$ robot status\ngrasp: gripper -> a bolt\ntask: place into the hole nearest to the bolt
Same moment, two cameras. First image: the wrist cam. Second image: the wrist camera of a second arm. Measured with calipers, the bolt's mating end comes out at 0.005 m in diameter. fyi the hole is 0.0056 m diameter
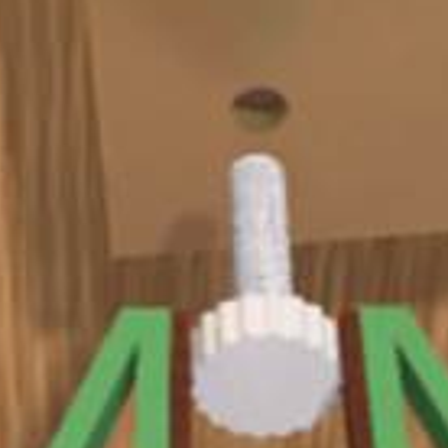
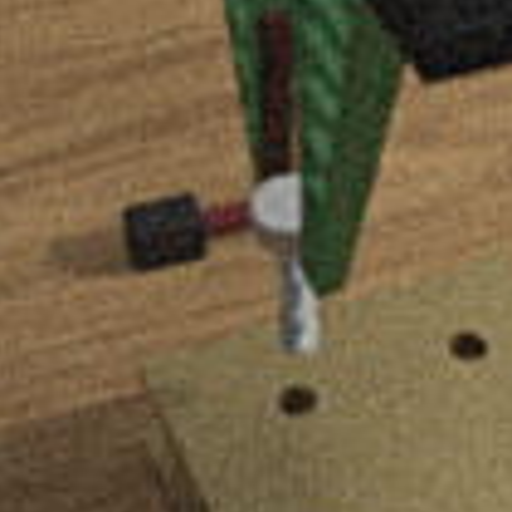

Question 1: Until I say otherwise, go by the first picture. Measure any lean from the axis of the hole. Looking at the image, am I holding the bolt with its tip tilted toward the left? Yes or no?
No

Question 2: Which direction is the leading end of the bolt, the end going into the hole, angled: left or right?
right

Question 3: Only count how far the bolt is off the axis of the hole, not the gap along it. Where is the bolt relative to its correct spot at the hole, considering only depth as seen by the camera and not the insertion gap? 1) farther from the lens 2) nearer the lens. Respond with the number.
2

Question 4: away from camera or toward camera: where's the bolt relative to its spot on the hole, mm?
toward camera, 0.9 mm

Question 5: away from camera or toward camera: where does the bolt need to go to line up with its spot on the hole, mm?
away from camera, 0.9 mm

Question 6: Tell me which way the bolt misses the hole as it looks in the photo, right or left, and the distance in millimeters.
Left, 1.0 millimeters

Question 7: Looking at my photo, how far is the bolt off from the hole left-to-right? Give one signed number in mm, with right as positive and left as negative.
-1.0 mm

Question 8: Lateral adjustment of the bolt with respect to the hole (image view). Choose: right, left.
Right
